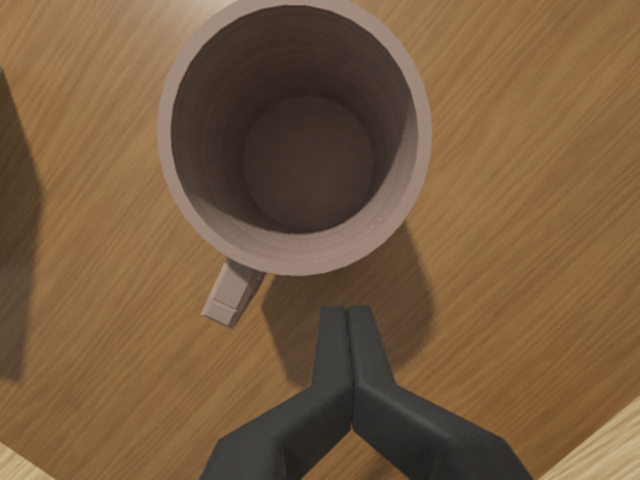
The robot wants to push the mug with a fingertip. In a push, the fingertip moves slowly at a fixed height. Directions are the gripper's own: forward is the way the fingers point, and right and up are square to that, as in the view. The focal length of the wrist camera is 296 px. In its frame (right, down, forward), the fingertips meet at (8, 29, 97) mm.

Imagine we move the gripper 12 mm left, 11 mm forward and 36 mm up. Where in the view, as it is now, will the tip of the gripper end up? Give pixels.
(305, 215)

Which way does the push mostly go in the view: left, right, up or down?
up

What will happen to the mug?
It slides along with almost no turn.
